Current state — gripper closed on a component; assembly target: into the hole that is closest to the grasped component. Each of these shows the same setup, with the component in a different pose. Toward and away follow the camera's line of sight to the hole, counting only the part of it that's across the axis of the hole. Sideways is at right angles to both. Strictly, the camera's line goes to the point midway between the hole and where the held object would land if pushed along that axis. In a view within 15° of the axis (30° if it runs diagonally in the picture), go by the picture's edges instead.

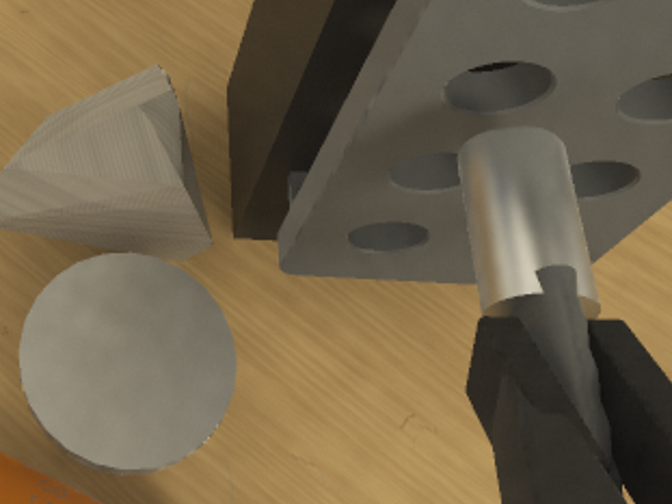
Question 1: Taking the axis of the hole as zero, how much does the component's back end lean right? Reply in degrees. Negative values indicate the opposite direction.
0
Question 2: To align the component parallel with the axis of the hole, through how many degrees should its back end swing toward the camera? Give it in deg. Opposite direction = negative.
-3
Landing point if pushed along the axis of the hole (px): (499, 98)

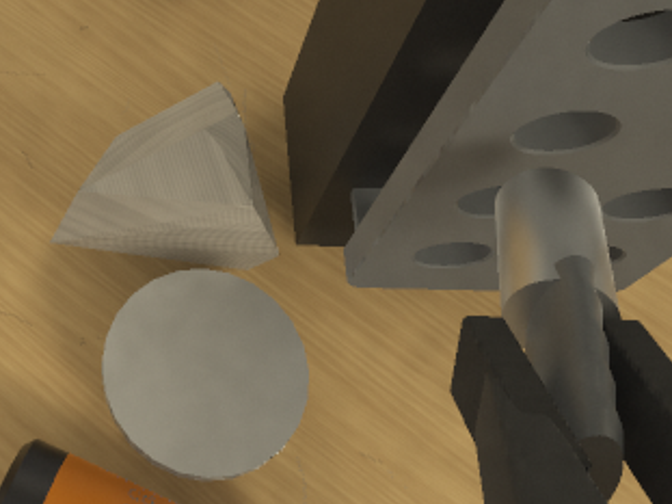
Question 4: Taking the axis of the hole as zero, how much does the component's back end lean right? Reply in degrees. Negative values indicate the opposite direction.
-2
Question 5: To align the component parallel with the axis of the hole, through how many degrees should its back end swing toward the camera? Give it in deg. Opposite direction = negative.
-31
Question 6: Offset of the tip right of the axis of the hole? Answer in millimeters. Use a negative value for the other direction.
-4.8
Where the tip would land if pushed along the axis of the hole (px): (531, 135)

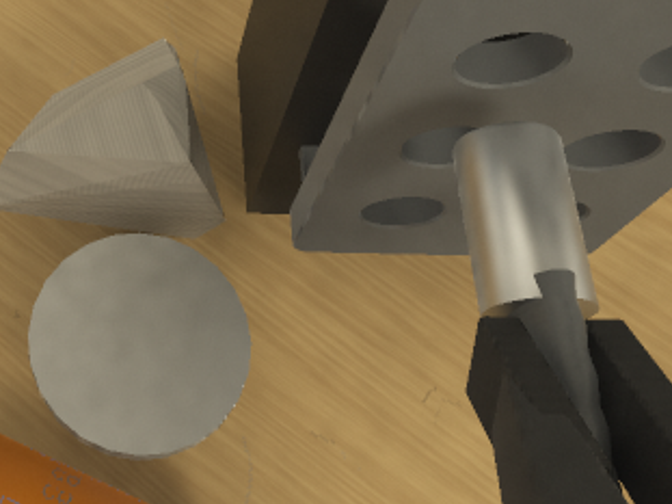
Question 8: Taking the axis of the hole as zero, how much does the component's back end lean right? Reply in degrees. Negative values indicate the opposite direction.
0
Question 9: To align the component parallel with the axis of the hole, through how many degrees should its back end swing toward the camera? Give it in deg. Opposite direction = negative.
0
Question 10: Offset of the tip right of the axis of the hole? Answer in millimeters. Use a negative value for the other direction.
-2.9
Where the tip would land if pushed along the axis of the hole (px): (494, 89)

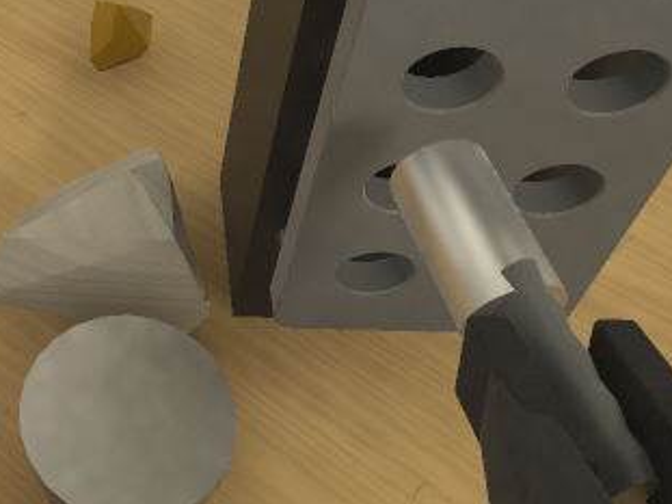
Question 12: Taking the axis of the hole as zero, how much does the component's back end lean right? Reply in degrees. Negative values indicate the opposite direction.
11
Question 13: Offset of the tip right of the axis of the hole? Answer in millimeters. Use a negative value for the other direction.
-5.7
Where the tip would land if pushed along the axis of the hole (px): (412, 84)

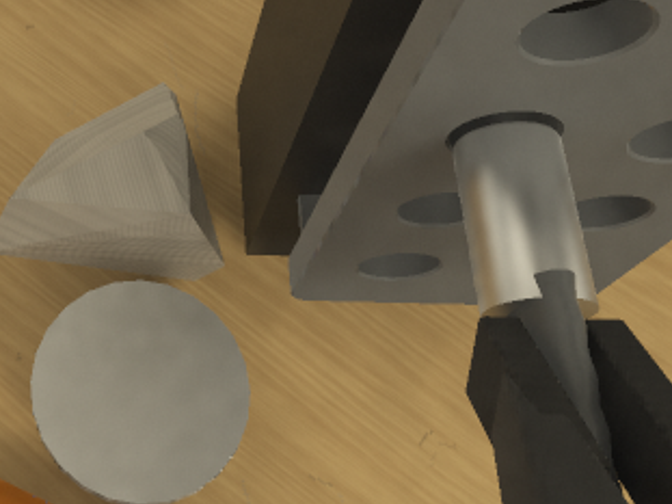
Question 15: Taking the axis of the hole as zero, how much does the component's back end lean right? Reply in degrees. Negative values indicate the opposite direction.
0
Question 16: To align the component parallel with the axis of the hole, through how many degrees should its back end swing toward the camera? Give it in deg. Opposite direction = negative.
0
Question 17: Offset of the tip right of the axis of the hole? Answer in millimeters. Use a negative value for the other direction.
0.0
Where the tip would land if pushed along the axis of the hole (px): (503, 136)

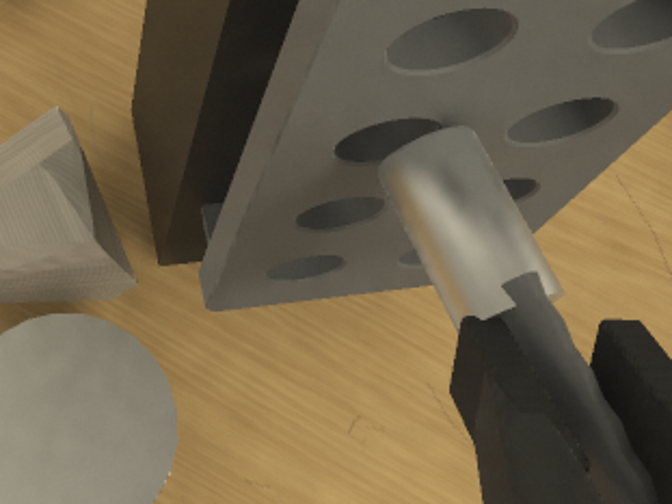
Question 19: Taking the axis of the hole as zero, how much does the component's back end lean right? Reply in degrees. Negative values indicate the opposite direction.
10
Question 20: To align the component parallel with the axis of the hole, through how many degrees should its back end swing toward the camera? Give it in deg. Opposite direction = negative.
5
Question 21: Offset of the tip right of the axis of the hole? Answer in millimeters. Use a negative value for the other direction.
4.6
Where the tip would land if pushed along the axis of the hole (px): (419, 136)

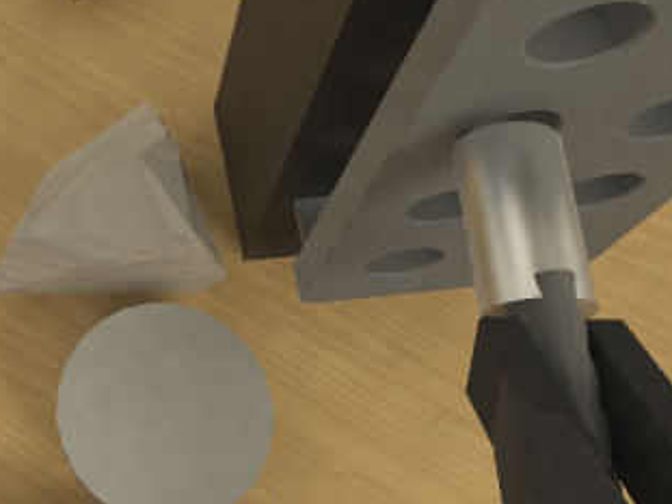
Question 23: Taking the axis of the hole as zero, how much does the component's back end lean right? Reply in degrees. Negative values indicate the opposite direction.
-7
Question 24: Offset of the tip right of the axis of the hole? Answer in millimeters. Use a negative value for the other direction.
-0.7
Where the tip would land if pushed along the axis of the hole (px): (498, 122)

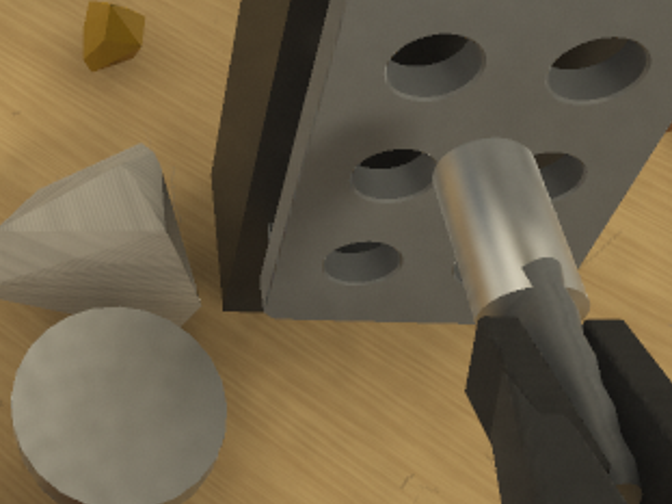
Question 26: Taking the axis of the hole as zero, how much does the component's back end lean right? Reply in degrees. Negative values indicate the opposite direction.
1
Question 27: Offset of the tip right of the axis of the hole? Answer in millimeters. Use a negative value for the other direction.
2.4
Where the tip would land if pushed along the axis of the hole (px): (451, 69)
